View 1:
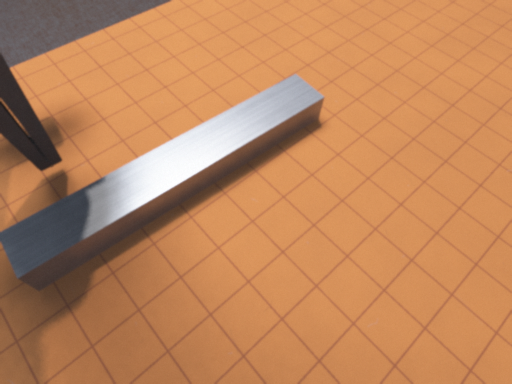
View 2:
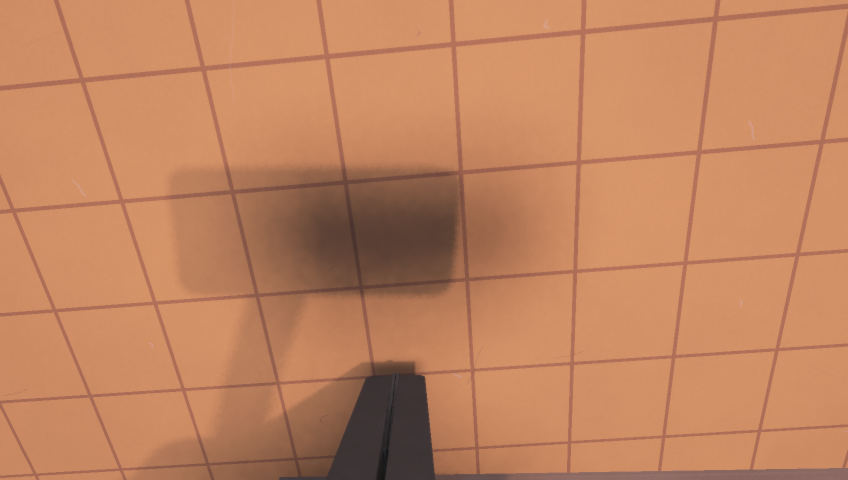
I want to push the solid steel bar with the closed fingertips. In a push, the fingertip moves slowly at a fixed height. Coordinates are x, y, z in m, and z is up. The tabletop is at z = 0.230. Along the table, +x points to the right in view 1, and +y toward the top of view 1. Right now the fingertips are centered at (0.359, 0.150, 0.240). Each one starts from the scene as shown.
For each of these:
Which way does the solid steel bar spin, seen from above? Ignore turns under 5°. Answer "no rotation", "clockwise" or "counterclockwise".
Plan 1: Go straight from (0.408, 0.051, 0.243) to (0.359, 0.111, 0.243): clockwise
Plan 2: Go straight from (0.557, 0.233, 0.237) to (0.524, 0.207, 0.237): no rotation
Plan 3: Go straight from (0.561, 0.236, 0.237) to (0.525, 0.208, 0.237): no rotation
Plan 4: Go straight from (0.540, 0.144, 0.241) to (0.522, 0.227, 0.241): counterclockwise
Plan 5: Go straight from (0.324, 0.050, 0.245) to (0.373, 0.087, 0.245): no rotation
